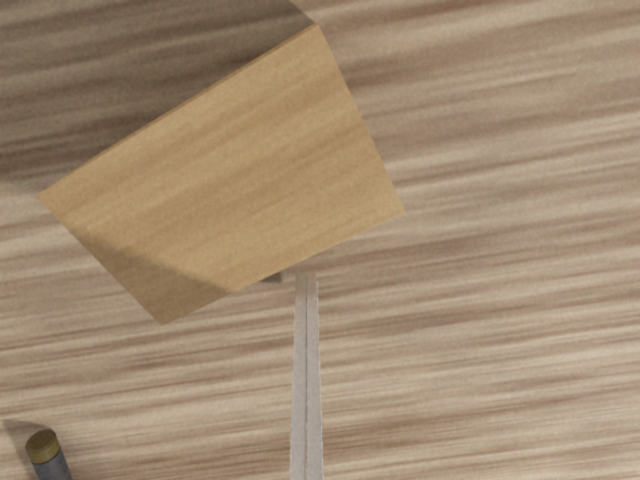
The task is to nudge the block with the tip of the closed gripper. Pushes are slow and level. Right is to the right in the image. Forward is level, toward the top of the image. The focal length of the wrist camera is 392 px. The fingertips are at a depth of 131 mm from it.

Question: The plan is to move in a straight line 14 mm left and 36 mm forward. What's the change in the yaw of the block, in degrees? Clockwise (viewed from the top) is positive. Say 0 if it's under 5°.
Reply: 0

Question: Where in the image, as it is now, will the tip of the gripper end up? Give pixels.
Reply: (253, 194)

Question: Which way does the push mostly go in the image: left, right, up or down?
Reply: up
